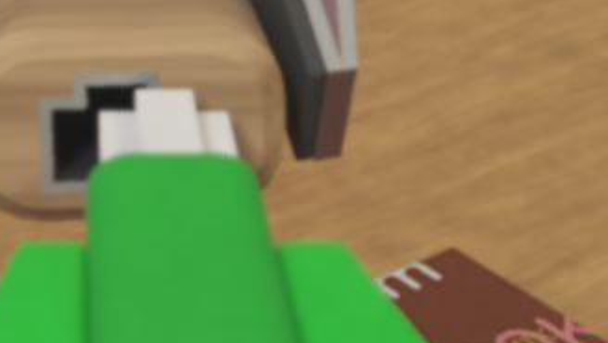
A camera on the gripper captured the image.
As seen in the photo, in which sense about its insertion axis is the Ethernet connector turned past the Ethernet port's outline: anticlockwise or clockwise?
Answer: clockwise
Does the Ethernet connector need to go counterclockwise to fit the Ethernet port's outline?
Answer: Yes
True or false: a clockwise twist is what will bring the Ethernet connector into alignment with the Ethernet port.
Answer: False
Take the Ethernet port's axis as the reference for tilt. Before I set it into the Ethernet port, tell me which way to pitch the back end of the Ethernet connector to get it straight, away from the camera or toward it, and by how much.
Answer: Toward the camera by 2°
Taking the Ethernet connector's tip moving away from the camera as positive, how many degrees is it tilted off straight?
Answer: -2°
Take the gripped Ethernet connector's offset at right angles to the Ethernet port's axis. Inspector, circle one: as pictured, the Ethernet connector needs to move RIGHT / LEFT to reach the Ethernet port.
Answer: Left
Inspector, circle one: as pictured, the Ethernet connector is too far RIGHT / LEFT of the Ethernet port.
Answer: Right
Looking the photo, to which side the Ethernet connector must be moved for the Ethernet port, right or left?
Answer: Left
